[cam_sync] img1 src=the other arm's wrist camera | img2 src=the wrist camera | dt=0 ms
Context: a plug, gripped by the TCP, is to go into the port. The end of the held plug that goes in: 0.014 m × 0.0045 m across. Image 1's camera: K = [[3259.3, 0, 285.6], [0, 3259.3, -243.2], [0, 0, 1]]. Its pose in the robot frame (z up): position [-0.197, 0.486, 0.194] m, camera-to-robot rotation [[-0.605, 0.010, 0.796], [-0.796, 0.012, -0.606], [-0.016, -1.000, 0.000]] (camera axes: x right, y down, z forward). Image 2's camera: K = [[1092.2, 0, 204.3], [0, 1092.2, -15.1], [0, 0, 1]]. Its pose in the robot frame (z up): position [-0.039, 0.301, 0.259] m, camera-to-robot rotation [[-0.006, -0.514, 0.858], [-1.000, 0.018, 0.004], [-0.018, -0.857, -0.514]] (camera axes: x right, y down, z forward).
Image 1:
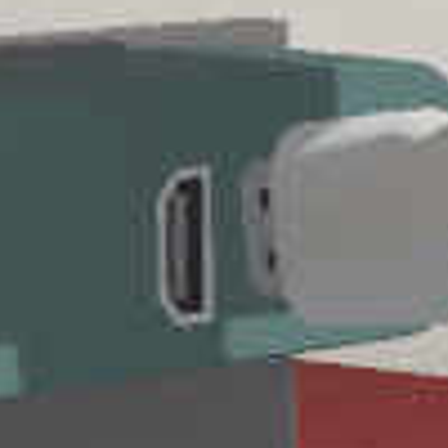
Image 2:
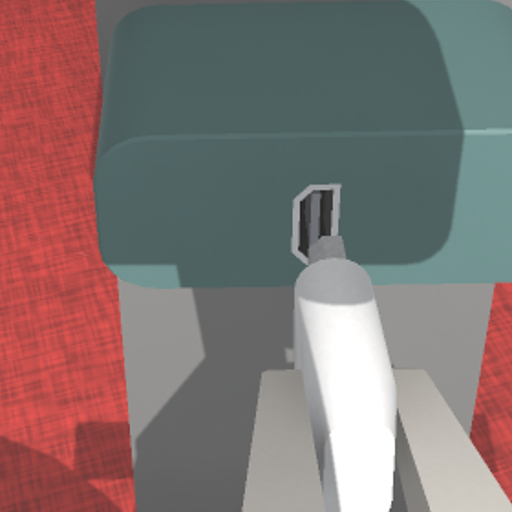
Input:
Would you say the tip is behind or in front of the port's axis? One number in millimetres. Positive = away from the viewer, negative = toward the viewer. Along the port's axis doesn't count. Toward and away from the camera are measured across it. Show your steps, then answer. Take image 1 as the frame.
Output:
Image 1: tip at (260, 229), port at (184, 246)
Image 2: tip at (323, 277), port at (315, 225)
Let g be the gap along the axis, d the offset away from image 1's camera, and s the offset downward in image 1
s ≈ -3.2 mm
In image 1 it looks 7.3 mm out along the axis: 0.59 g + 0.81 d + 0.01 s = 7.3
In image 2 it looks 0.3 mm across the axis (right is positive): 0.93 d - 0.37 s = 0.3
Solving: g = 13.7 mm, d = -1.0 mm
Answer: -1.0
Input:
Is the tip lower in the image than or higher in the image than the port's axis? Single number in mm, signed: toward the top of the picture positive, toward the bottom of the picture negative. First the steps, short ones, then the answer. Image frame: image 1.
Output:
Tip at (260, 229), port at (184, 246)
Gap along the axis ≈ 13.7 mm
Pushed straight in, it lands at (182, 215)
Its miss has a component of 30.4 px toward the top of the picture
Scale that way ≈ 9.55 px/mm
Offset = 30.4 / 9.55 = 3.2 mm
Answer: 3.2
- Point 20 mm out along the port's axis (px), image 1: (299, 268)
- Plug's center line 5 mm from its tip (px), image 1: (289, 226)
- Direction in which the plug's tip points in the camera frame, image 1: [-0.60, 0.16, 0.78]
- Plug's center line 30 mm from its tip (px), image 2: (352, 442)
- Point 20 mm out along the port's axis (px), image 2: (329, 329)
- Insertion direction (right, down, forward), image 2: [-0.01, -0.51, 0.86]
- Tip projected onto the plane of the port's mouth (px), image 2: (314, 209)
